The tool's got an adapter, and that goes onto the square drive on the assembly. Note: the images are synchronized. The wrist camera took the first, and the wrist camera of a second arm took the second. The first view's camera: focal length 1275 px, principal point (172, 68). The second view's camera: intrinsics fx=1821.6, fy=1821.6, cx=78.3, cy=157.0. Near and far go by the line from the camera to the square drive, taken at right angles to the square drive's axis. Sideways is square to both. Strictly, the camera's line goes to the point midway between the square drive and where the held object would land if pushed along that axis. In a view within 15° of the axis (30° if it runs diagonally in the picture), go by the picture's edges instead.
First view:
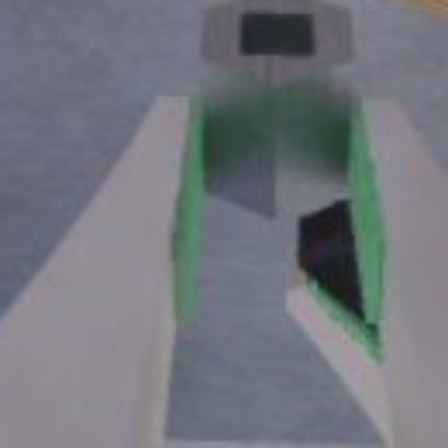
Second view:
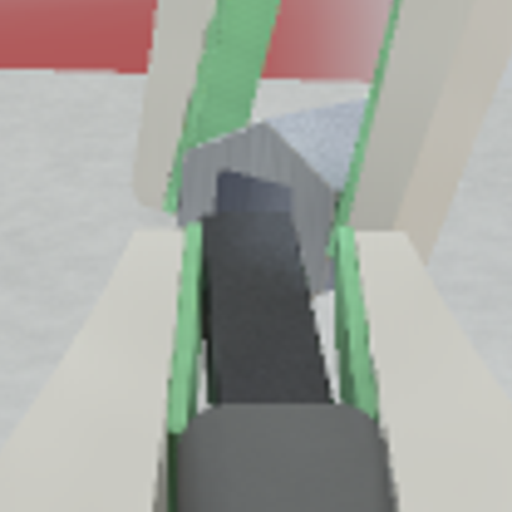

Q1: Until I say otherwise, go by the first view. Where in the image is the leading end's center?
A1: (274, 167)
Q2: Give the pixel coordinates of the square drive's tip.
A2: (317, 226)
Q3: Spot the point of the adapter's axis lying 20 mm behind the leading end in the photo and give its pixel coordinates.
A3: (276, 53)
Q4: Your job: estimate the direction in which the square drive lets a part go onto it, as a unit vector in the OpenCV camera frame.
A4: [0.63, 0.58, 0.52]
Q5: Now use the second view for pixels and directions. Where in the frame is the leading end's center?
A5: (251, 221)
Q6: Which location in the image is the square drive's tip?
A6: (245, 249)
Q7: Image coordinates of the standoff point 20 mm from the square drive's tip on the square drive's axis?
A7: (235, 182)
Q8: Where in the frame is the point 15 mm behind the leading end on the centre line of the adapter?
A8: (321, 201)
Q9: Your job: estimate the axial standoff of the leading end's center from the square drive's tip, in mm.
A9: 12.7 mm
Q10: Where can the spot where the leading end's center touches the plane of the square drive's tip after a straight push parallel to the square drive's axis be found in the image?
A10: (258, 266)
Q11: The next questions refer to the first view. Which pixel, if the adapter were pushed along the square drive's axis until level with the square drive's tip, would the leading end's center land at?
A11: (325, 213)
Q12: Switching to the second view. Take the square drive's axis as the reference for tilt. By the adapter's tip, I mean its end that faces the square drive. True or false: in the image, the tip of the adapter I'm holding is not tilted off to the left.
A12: False
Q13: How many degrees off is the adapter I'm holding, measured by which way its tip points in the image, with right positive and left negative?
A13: -34°
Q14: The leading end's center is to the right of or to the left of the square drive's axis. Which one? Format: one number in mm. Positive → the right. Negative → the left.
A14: 1.1
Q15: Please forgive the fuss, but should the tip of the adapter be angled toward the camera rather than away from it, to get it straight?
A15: No
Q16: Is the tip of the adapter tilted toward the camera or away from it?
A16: toward
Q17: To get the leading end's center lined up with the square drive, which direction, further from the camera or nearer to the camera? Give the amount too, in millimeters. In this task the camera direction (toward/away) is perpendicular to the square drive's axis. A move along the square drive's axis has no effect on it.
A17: nearer, 2.1 mm
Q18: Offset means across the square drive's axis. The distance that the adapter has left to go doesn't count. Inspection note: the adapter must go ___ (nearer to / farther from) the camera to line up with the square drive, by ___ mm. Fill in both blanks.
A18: Nearer to, 2.1 mm
